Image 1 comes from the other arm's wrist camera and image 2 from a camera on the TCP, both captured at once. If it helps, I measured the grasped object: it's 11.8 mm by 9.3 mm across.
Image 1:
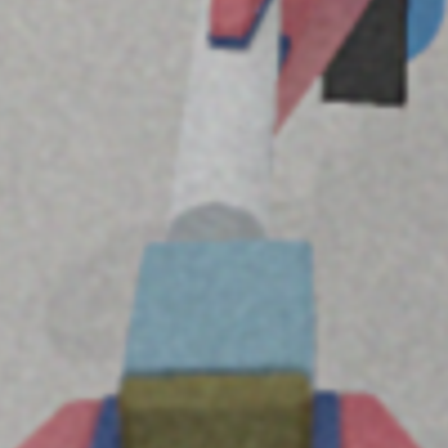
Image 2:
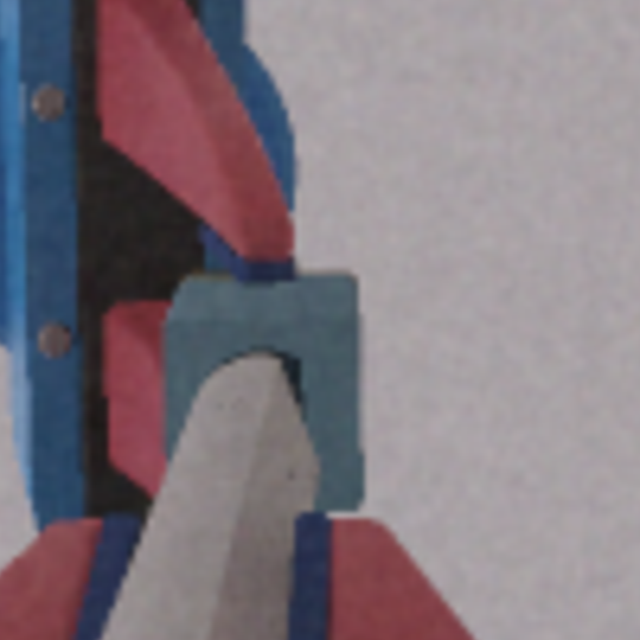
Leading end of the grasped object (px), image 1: [216, 245]
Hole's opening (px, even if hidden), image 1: [231, 310]
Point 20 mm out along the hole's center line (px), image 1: [240, 205]
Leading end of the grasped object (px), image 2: [261, 425]
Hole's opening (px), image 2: [263, 416]
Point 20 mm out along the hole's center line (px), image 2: [255, 478]
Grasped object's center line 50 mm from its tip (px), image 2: [208, 634]
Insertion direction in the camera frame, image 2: [0.00, -0.05, 1.00]
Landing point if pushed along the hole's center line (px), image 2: [265, 390]
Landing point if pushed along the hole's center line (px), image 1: [209, 312]

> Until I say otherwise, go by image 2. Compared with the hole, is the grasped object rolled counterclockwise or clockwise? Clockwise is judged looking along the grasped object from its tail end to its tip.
Counterclockwise

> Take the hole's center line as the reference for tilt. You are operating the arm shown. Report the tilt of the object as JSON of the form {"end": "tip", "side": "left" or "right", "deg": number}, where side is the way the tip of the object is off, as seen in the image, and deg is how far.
{"end": "tip", "side": "right", "deg": 2}

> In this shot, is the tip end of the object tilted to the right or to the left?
It's tilted to the right.

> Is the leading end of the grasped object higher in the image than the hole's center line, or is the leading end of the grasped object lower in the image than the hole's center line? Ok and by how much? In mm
Higher, 2.3 mm

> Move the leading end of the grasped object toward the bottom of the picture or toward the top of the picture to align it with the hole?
Down
